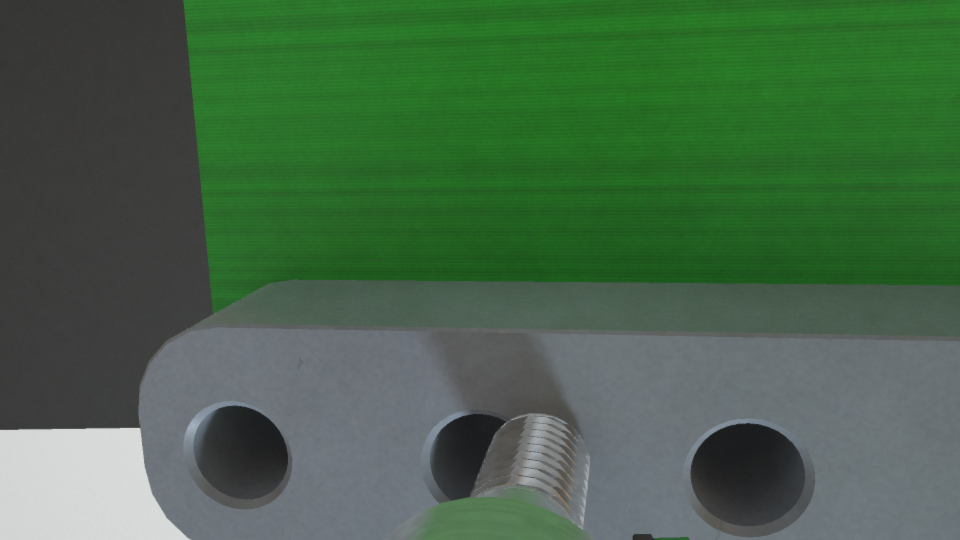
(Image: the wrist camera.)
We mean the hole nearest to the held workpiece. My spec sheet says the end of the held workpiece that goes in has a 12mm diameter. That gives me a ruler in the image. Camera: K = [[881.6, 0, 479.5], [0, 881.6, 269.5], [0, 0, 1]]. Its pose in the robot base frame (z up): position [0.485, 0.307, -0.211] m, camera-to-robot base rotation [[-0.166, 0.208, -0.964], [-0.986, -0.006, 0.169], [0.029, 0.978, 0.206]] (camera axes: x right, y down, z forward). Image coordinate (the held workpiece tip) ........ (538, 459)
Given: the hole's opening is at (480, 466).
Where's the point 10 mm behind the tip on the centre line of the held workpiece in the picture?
(528, 499)
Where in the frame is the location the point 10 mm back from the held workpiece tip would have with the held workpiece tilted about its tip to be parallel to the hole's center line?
(528, 499)
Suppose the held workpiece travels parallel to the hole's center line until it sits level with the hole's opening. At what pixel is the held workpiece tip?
(538, 458)
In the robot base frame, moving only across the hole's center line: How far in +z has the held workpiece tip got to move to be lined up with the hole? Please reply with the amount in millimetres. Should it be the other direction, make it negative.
+1.3
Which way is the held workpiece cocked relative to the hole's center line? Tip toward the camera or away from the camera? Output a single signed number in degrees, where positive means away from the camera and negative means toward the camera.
0
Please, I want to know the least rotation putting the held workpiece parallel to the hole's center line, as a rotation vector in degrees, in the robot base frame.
[0, 0, 0]
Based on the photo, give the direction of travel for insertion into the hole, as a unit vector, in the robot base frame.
[-1.00, 0.00, 0.00]
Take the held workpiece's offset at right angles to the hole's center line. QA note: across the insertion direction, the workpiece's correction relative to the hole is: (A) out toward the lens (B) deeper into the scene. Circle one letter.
B
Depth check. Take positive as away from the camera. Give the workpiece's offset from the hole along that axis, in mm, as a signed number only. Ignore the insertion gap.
-3.3
